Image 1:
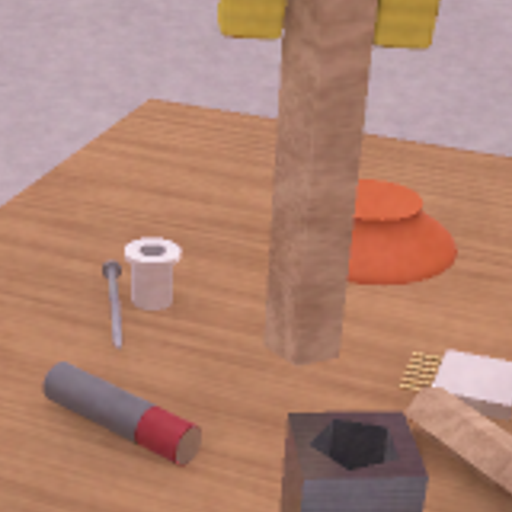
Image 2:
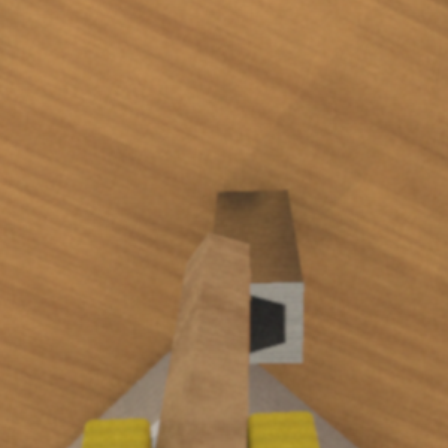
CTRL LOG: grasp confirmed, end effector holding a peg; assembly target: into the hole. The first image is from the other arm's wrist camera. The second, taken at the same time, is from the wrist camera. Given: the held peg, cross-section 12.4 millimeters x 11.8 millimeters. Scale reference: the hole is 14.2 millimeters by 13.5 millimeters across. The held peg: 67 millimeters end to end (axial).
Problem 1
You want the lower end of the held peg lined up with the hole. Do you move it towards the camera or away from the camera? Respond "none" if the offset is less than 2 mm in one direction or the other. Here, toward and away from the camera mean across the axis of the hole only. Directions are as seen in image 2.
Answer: away

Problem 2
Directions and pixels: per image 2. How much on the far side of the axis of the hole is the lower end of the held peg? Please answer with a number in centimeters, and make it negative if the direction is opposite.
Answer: -1.7
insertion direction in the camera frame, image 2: [0.05, -0.42, 0.91]
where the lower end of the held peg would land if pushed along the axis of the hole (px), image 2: (222, 247)
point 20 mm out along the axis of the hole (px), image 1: (369, 331)
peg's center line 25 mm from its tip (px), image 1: (315, 206)
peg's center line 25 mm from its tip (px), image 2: (215, 333)

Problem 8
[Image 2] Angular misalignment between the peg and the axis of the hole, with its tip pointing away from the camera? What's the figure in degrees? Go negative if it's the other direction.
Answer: -4

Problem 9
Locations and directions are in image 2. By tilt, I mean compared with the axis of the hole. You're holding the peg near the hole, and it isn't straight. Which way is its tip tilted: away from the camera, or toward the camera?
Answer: toward
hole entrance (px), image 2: (256, 324)

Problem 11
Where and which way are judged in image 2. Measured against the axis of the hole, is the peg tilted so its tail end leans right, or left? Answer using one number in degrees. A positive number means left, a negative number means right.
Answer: 1
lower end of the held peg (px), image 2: (221, 263)
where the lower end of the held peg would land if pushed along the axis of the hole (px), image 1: (299, 386)
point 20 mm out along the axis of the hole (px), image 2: (257, 374)
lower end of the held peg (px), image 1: (303, 345)
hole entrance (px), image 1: (355, 443)
